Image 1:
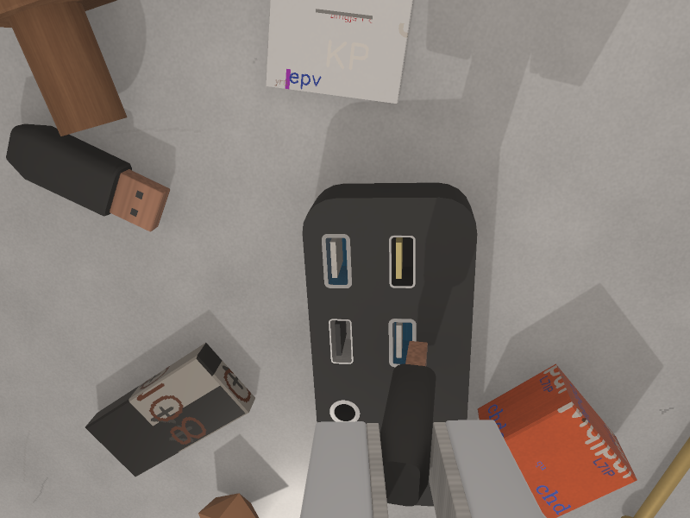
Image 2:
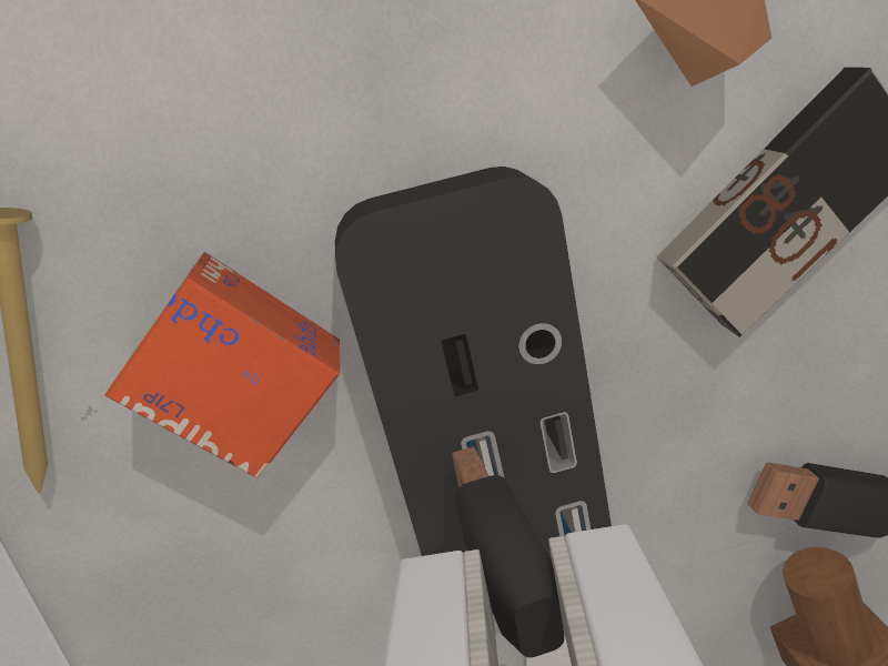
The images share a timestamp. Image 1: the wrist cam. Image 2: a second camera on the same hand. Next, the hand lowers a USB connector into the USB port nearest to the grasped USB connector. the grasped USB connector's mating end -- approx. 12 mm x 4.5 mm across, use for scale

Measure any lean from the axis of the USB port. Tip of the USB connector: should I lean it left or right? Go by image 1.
Left.
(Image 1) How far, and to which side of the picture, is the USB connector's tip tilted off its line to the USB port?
4° to the right
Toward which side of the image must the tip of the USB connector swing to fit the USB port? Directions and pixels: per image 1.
Left
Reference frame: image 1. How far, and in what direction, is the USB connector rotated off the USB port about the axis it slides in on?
2 degrees clockwise
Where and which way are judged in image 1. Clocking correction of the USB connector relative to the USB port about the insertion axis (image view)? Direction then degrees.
CCW 2 deg
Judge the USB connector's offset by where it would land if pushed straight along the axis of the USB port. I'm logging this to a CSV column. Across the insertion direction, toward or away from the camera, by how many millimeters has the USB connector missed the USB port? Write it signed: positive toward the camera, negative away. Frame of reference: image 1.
-2
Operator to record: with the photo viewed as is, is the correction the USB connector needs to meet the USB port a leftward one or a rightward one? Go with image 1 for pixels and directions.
Leftward
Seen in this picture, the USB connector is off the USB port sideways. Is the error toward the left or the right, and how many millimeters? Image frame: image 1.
Toward the right, 4 mm
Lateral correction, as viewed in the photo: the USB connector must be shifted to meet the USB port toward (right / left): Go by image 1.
Left
